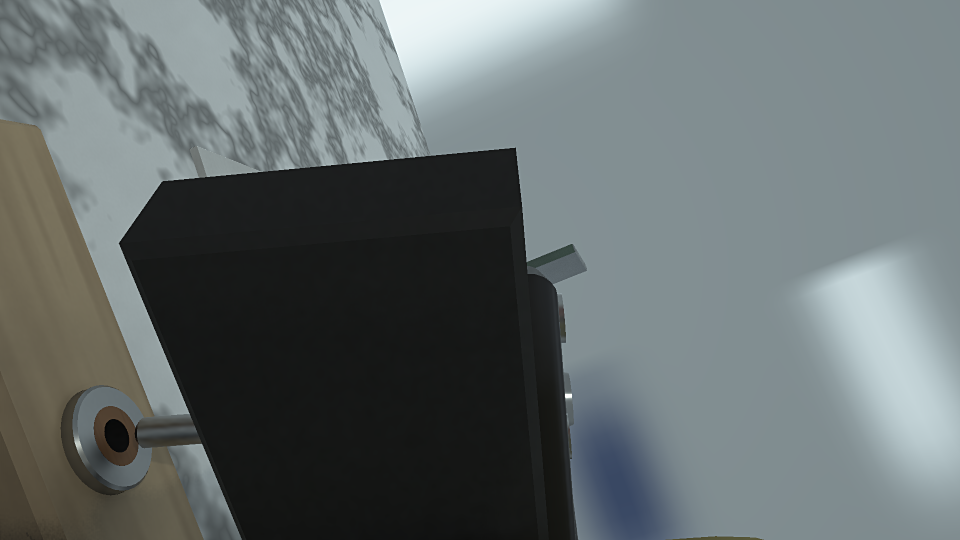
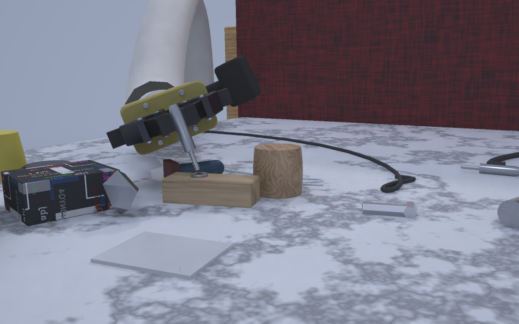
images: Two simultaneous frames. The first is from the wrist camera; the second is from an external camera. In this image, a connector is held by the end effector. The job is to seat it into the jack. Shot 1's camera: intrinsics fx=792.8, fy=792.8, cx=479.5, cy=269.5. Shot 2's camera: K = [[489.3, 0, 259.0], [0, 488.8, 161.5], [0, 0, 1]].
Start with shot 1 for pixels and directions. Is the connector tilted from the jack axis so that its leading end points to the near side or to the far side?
near side

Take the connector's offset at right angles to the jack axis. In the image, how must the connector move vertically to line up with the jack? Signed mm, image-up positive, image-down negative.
+0.8 mm

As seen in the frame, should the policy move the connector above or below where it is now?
Above

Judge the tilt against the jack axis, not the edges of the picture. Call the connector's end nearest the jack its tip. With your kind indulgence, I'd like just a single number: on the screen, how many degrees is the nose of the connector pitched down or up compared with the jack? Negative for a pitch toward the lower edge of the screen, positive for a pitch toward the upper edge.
+17°

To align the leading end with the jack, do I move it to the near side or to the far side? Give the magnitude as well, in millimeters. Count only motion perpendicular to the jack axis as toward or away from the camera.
near side, 0.5 mm

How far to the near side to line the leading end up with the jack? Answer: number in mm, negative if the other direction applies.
0.5
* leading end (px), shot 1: (139, 433)
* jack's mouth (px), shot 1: (116, 435)
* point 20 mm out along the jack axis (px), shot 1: (247, 383)
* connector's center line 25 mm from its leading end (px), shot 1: (326, 418)
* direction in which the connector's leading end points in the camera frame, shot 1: [-1.00, 0.09, 0.05]
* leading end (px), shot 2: (197, 170)
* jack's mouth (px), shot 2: (199, 173)
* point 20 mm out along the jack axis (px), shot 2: (198, 149)
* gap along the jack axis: 2.9 mm
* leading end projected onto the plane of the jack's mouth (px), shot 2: (198, 173)
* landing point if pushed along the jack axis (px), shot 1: (121, 440)
